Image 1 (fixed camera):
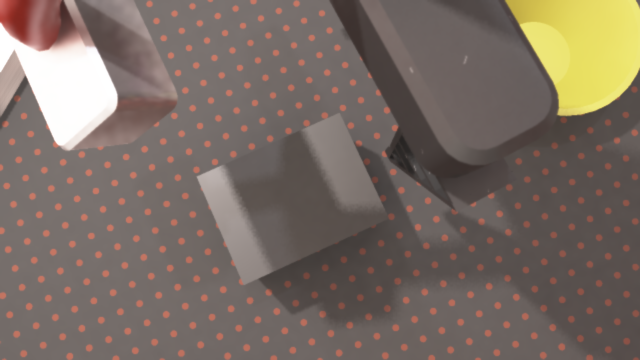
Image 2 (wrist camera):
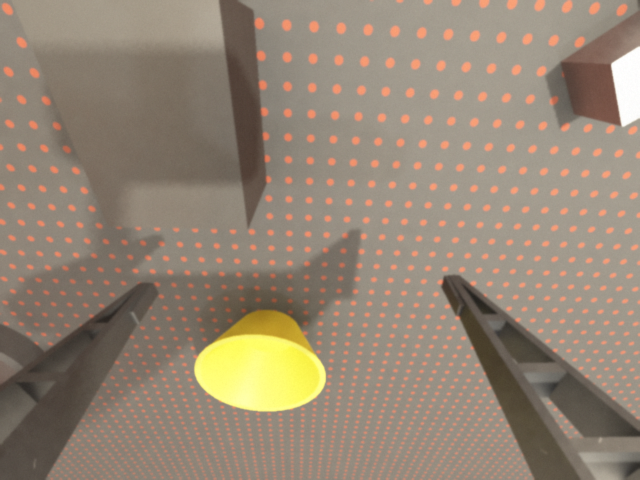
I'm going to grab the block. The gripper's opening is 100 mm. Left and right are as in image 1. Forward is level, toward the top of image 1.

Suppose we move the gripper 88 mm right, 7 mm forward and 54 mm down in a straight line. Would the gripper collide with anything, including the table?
No.
